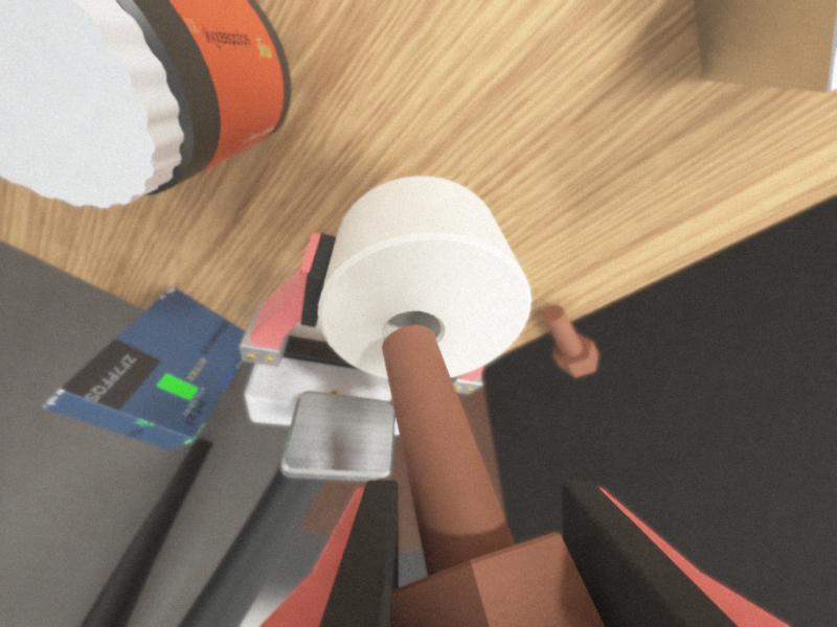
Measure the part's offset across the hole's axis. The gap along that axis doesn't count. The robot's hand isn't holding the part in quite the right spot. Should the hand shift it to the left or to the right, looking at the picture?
It should shift it to the right.

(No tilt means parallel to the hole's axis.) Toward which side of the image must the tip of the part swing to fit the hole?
Right

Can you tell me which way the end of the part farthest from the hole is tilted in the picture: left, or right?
Right

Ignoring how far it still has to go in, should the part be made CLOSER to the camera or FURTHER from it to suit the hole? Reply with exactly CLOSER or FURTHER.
FURTHER

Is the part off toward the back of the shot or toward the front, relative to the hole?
Toward the front

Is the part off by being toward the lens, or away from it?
Toward the lens, 2 mm.
